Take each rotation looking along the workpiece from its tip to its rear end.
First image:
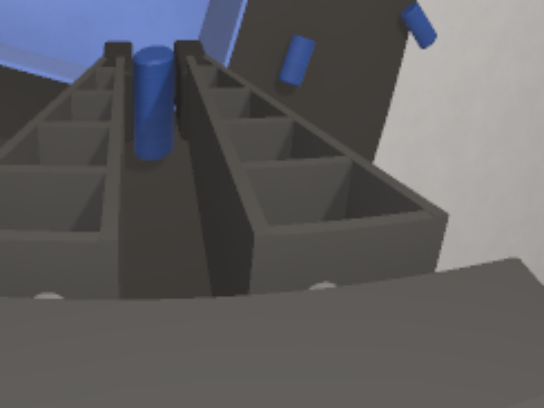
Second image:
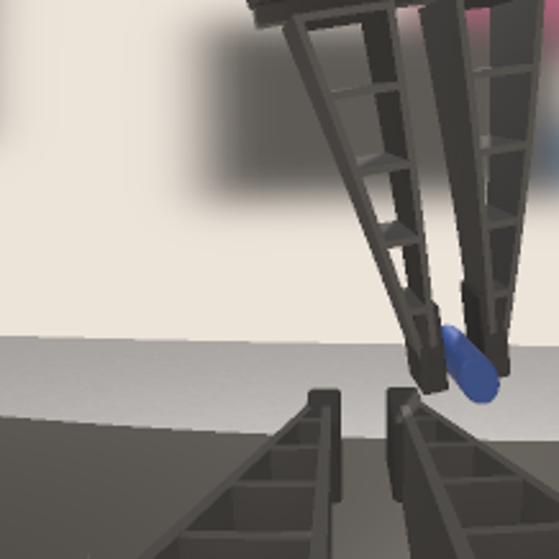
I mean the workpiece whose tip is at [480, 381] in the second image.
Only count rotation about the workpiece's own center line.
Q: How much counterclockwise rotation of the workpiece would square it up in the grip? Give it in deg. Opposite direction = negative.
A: -19

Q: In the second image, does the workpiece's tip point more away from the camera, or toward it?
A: Toward

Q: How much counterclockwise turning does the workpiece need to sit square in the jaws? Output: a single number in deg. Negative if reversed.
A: -19
